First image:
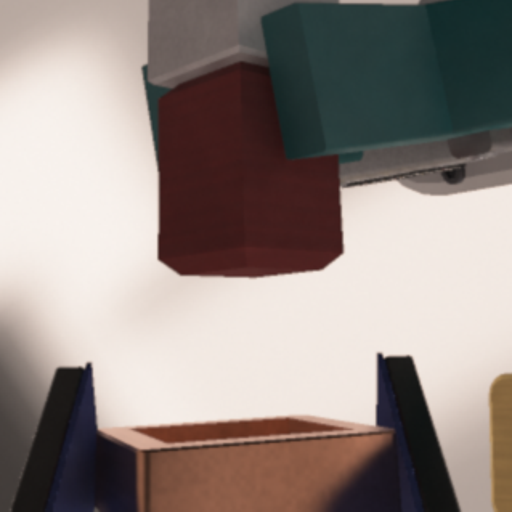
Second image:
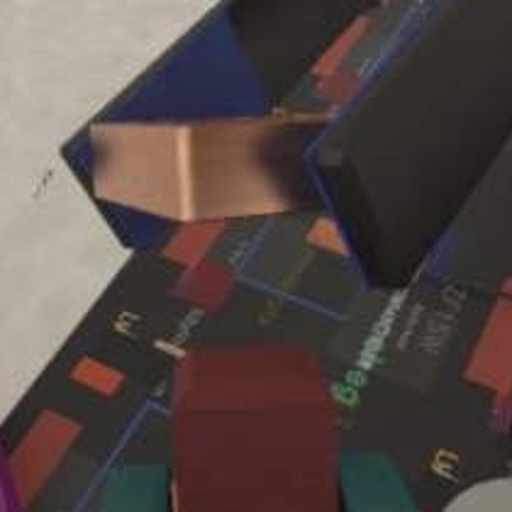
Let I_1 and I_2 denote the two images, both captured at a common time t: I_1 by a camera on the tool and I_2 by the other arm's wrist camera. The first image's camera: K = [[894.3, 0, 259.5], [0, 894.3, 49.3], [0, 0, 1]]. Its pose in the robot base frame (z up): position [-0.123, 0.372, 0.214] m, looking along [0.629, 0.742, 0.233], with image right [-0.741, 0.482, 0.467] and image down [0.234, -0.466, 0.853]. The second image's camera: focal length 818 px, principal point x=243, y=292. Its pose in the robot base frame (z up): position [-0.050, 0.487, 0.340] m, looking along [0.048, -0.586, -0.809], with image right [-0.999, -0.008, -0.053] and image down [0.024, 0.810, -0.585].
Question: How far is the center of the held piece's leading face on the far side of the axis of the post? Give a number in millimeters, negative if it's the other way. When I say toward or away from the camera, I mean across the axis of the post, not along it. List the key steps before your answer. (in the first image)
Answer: The first image: leading end at x=235, y=429, post at x=251, y=273
The second image: leading end at x=253, y=197, post at x=248, y=362
Let g be the gap along the axis, d the offset away from the first image's camera, and s the offset to the right in the first image
s ≈ -2.3 mm
In the first image it looks 17.1 mm out along the axis: 1.0 g + 0.08 d = 17.1
In the second image it looks 1.1 mm across the axis (right is positive): -0.72 d + 0.7 s = 1.1
Solving: g = 17.4 mm, d = -3.8 mm
Answer: -3.8
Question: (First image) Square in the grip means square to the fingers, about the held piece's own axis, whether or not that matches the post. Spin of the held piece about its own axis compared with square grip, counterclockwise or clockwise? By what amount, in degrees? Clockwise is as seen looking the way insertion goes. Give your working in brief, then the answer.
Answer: Across its leading end, its midline runs from x=112, y=437 to x=348, y=420
Square in the fingers, that would run from x=112, y=434 to x=358, y=423
So it's rolled about 18° clockwise
Answer: 18° clockwise
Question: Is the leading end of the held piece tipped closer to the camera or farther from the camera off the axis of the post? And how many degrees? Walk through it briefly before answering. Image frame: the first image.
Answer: If it were straight, the held piece would be seen about 95° from end-on
It's seen about 95° from end-on
Its tail end leans 95 - 95 = 0°
Answer: 0°
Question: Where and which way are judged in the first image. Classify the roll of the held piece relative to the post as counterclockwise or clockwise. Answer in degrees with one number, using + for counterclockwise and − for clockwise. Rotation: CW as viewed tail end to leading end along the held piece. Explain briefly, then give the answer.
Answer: Across its leading end, its midline runs from x=112, y=437 to x=348, y=420
Matched to the post, that would run from x=133, y=441 to x=320, y=418
So it's rolled about 24° counterclockwise
Answer: 24
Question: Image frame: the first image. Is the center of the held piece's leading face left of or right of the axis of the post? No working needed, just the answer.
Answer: Left
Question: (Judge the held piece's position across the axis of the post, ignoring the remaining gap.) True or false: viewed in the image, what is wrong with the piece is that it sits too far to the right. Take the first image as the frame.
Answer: False
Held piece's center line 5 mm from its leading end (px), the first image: x=236, y=477
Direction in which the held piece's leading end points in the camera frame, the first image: [-0.04, -0.95, 0.31]
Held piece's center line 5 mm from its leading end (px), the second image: x=251, y=151
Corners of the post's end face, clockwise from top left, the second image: x=191, y=348, x=298, y=343, x=313, y=377, x=190, y=384
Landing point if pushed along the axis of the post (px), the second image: x=257, y=350
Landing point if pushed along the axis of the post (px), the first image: x=232, y=271
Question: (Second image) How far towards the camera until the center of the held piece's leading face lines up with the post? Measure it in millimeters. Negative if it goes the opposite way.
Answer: 4.3
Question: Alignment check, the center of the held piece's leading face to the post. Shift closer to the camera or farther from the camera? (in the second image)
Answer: Closer
